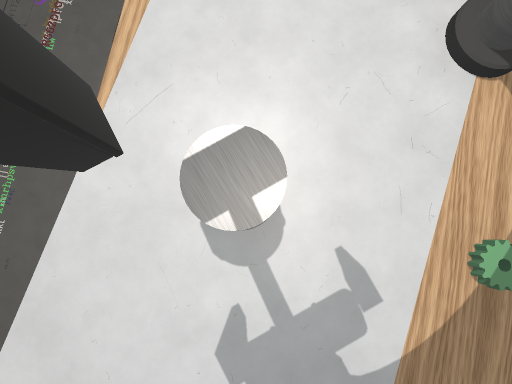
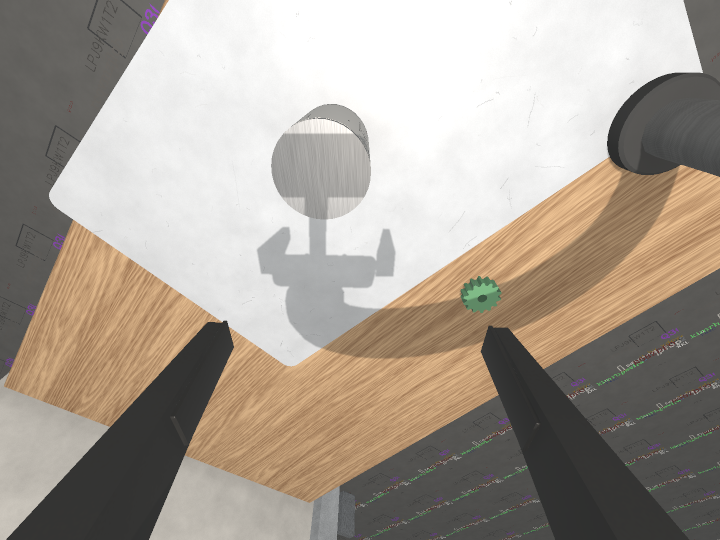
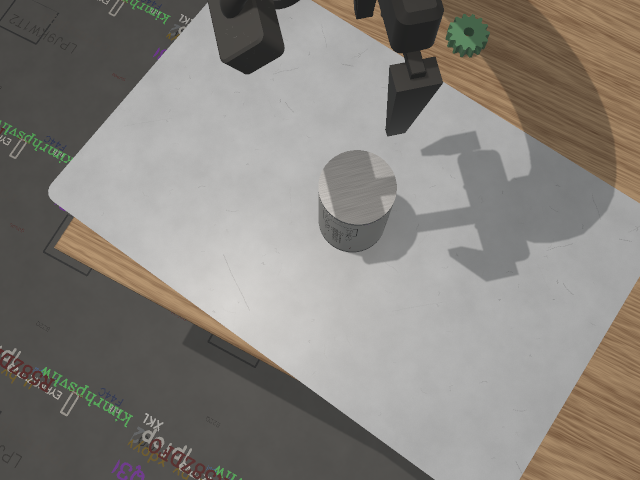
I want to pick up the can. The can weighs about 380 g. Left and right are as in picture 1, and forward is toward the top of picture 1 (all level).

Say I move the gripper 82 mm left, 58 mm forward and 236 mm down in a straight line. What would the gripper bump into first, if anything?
Nothing
